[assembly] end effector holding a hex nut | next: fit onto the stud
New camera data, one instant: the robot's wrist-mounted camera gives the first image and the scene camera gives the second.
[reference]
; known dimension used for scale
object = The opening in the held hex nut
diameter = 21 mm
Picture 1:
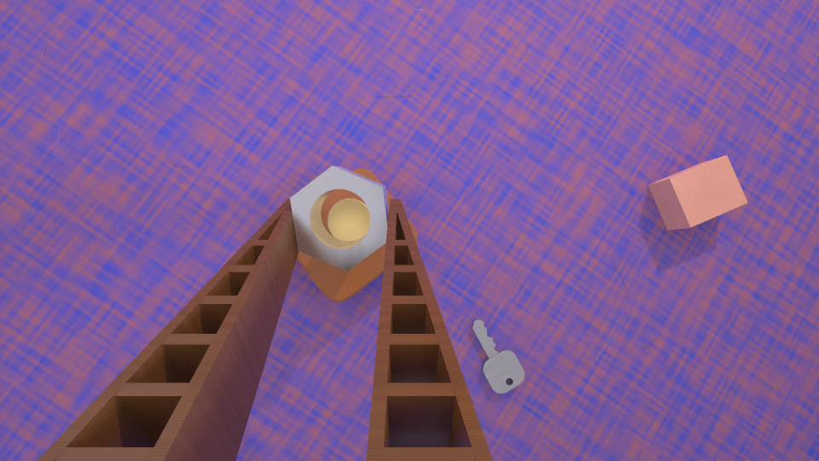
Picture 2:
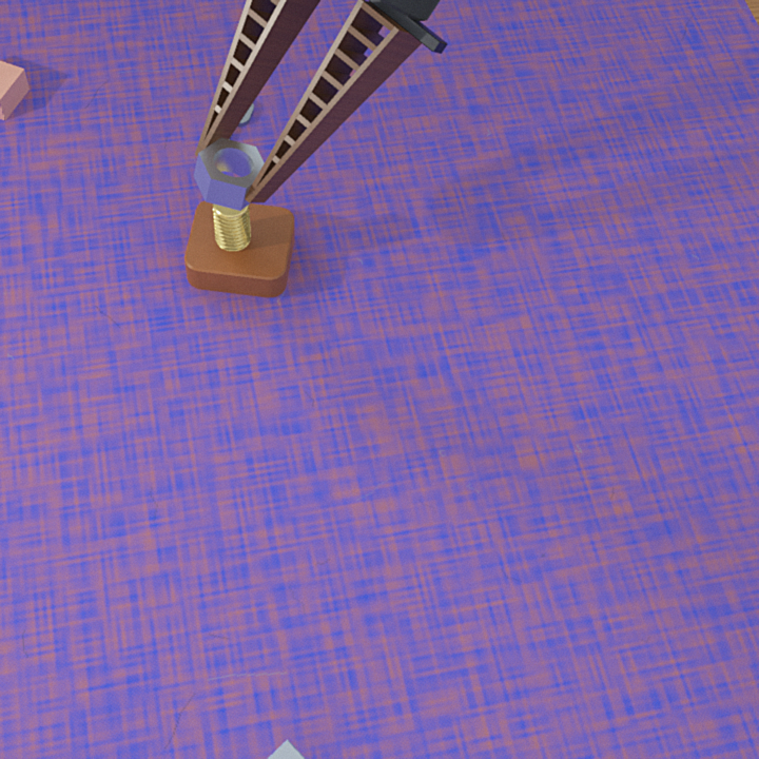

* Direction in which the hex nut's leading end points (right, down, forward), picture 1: [0.00, -0.14, 0.99]
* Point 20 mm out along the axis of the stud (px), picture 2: (229, 177)
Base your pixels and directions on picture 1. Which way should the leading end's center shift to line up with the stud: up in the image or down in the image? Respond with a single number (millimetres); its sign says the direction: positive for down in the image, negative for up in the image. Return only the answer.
1
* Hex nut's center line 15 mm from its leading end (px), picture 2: (233, 165)
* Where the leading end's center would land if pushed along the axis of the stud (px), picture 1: (350, 218)
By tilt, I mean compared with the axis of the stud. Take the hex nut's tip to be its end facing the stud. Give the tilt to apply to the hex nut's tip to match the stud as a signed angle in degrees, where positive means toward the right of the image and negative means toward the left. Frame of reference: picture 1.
-5°
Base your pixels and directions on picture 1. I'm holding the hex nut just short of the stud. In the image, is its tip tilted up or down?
Up
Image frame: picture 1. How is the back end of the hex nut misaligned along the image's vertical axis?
Tilted down
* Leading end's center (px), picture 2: (228, 185)
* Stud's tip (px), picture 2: (230, 202)
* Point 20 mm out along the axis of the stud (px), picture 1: (346, 215)
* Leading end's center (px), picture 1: (347, 214)
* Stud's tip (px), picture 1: (349, 220)
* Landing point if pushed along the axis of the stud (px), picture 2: (229, 203)
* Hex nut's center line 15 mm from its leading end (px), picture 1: (341, 218)
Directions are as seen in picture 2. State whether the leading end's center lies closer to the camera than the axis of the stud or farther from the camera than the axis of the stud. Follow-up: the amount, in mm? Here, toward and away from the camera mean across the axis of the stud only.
Closer, 1 mm
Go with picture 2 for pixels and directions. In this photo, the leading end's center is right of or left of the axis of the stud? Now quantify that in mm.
Left, 1 mm
